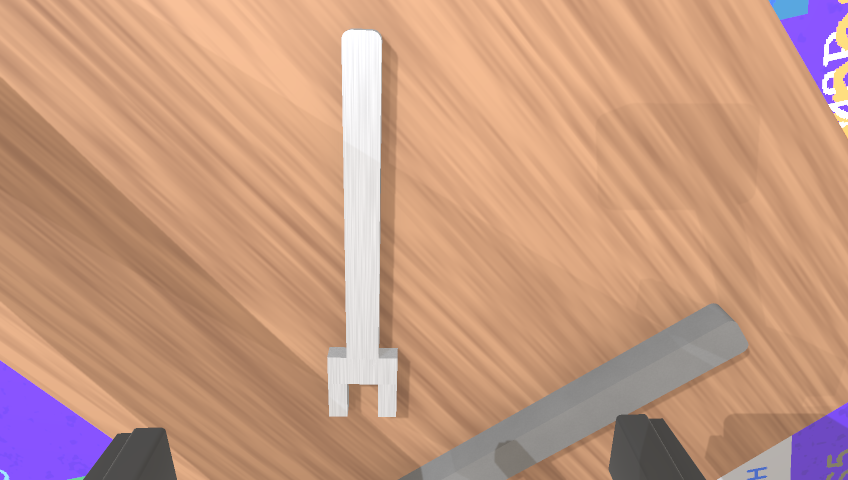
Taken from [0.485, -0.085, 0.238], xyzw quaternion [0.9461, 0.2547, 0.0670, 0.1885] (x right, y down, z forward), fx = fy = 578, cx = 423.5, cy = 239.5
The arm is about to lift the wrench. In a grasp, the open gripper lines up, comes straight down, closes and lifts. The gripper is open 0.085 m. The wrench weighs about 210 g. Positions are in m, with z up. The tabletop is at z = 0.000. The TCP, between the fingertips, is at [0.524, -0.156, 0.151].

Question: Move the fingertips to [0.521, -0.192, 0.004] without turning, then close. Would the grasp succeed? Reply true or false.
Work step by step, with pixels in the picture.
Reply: Open fingertips: [259, 266] and [449, 262]
Their height above the table: 0.004 m
Way in: clear.
The fingers overlap it by 0.005 m from their tips.
Width at the pads: 0.015 m
Once gripped, the pads press on it head-on.
Weight: about 210 g
Center of mass: [362, 263], 0.001 m horizontally from the middle of where it's gripped
The pads can hold that.
Answer: true

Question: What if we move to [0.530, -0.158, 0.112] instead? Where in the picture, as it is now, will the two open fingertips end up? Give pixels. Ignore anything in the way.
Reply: [248, 360] and [576, 352]

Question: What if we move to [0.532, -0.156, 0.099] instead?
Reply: [269, 329] and [573, 322]
